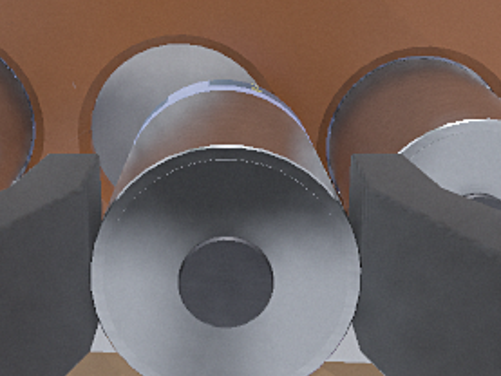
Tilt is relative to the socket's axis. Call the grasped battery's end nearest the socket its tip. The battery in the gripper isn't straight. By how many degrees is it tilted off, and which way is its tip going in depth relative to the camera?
4°, tip away from the camera

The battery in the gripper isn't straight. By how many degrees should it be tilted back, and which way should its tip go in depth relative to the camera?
4°, tip toward the camera

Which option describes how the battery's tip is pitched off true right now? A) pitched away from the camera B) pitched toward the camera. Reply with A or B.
A

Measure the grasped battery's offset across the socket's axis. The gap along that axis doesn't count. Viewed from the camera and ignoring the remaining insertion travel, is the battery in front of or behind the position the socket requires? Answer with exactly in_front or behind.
behind

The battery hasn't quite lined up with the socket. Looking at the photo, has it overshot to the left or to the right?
It has overshot to the right.

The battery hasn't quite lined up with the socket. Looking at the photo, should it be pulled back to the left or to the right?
It should be pulled back to the left.
